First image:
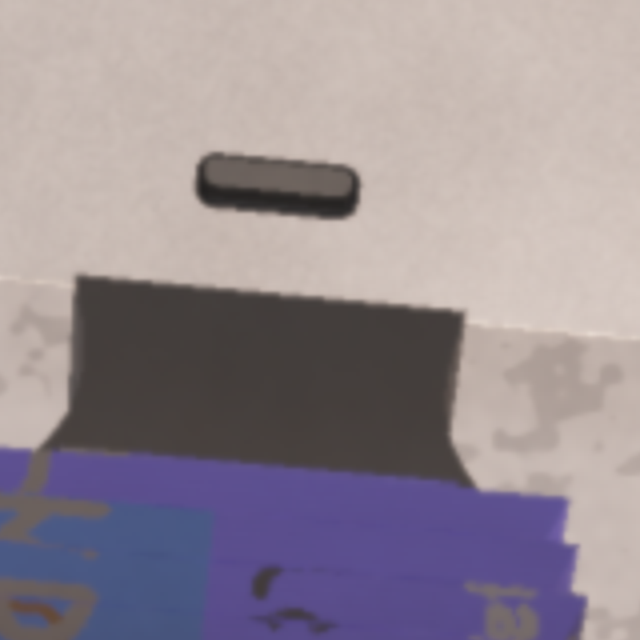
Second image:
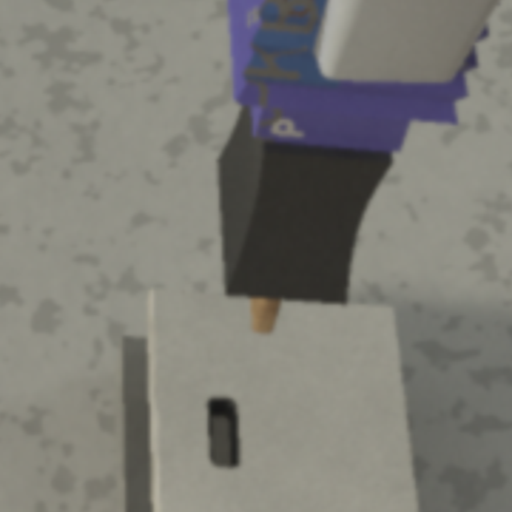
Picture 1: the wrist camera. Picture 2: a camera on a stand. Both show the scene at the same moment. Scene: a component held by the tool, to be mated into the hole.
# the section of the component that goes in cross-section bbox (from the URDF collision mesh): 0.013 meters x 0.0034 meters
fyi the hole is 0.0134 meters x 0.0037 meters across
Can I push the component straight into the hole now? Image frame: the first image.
Yes. It's lined up and straight, so slide it straight in.
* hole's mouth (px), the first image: (277, 186)
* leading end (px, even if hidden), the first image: (266, 325)
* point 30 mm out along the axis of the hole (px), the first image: (267, 309)
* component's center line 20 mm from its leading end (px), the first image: (258, 430)
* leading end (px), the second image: (260, 303)
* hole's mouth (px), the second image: (223, 432)
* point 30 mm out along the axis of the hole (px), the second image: (256, 316)
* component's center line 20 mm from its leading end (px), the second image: (284, 217)
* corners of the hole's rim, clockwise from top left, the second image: (211, 399), (232, 400), (236, 465), (214, 463)
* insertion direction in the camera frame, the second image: [-0.22, 0.68, 0.70]
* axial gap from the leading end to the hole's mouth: 33.4 mm
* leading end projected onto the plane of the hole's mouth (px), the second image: (223, 432)
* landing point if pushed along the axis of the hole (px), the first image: (277, 186)
